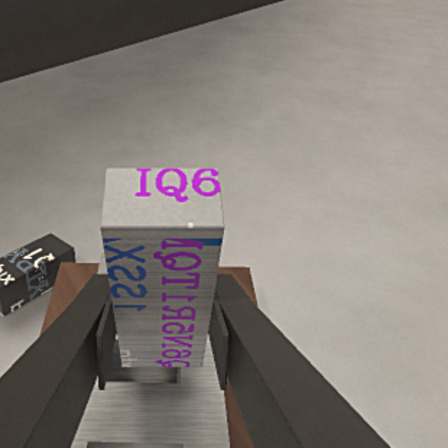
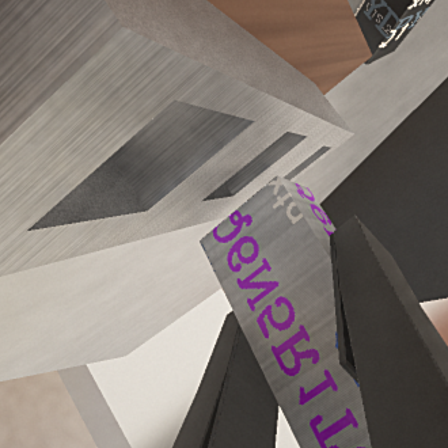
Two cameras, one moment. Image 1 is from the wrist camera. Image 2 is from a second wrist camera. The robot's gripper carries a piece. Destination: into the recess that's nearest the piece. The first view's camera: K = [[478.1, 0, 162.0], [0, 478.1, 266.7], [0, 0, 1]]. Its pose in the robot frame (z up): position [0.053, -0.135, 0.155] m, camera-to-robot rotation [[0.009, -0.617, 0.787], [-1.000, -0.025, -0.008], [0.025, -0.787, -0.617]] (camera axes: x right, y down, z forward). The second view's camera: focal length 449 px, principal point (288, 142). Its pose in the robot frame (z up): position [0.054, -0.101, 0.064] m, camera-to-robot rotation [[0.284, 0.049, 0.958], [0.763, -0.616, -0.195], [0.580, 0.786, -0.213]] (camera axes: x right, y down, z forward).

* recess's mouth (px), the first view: (140, 360)
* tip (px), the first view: (162, 342)
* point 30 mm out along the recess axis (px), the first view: (140, 284)
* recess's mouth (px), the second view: (257, 167)
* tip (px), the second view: (255, 212)
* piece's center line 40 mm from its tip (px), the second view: (356, 387)
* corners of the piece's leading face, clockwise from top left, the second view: (198, 240), (276, 174), (307, 187), (237, 244)
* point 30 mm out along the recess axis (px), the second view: (337, 279)
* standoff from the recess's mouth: 8 mm
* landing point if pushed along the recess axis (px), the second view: (236, 184)
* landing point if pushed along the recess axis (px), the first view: (161, 360)
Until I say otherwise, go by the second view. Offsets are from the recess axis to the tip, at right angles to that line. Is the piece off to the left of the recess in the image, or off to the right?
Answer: It's off to the left.
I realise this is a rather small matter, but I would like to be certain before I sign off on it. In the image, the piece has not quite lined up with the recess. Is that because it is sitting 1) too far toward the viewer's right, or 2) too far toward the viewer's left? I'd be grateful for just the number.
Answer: 2
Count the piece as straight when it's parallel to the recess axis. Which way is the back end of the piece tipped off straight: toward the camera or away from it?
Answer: The back end is tipped toward the camera.
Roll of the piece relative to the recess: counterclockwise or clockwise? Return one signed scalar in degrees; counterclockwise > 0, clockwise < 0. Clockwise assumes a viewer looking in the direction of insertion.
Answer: 1
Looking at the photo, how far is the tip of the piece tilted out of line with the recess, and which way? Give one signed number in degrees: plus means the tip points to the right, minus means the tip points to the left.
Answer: 4°
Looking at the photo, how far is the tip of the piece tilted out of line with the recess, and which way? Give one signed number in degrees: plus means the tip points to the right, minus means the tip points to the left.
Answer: 4°
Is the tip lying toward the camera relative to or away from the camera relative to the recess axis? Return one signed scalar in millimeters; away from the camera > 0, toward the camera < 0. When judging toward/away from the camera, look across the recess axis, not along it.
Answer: 2
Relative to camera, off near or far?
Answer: Far
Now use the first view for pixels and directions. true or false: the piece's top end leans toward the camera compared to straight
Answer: true
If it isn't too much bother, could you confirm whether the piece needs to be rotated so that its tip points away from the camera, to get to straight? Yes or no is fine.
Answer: No
